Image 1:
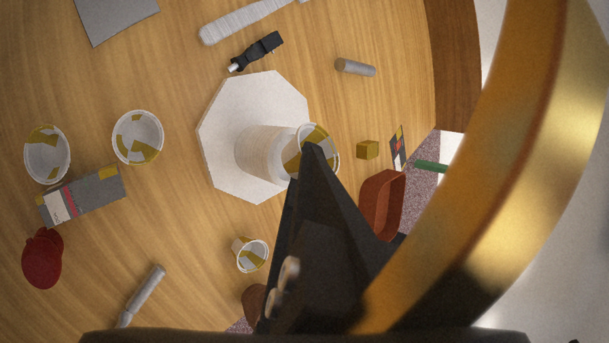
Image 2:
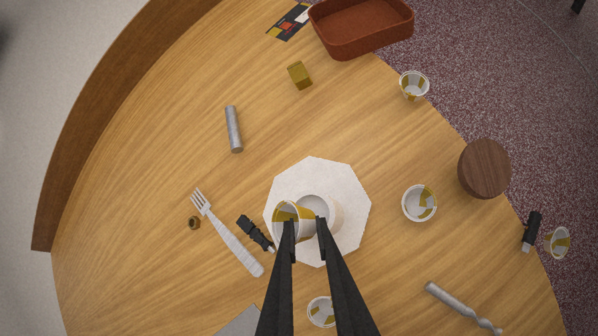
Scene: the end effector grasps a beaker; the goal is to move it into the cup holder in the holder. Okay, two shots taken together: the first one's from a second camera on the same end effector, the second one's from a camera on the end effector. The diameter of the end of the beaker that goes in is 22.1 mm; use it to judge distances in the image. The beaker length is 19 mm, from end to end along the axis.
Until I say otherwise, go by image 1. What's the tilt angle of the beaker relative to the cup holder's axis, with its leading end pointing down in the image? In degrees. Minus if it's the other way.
30
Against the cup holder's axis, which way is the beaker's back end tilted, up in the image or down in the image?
Up
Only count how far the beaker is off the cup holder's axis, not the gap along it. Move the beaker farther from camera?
Yes
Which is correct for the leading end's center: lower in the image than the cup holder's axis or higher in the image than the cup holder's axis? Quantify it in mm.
Lower, 2 mm
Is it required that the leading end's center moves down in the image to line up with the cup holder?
No
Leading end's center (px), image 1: [296, 162]
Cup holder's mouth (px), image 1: [292, 158]
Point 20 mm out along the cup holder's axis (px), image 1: [315, 163]
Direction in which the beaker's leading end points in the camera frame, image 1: [-0.69, 0.32, 0.65]
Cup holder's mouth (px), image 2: [310, 214]
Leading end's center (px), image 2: [306, 224]
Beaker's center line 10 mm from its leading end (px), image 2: [295, 224]
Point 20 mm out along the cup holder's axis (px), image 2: [301, 212]
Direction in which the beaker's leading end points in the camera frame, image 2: [0.77, 0.15, 0.62]
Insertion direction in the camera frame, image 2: [0.35, 0.25, 0.90]
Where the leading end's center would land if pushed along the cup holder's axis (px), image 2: [311, 224]
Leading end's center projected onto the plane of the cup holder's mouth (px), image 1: [282, 158]
